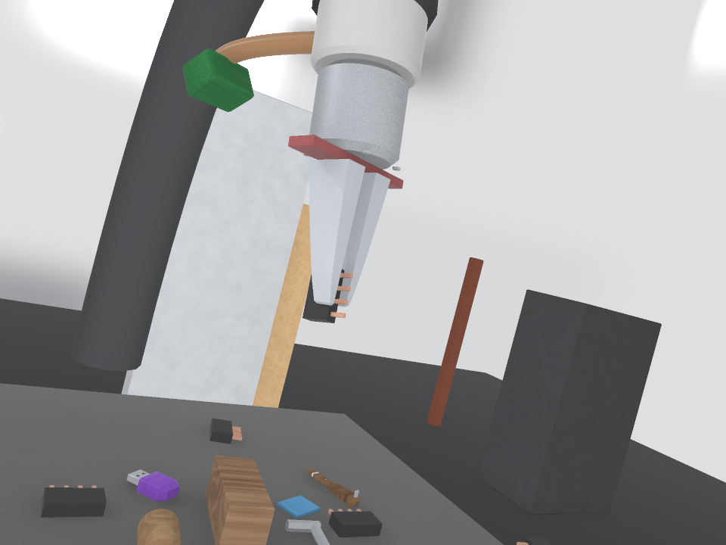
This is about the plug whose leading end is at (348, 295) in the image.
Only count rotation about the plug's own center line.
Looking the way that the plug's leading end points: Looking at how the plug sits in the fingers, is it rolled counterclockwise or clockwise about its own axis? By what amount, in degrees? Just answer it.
counterclockwise, 9.8 deg
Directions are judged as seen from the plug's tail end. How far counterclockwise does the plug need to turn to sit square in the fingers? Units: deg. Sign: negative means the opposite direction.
-9.8
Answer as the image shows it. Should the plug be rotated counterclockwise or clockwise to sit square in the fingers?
counterclockwise
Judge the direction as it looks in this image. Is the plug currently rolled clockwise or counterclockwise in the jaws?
clockwise
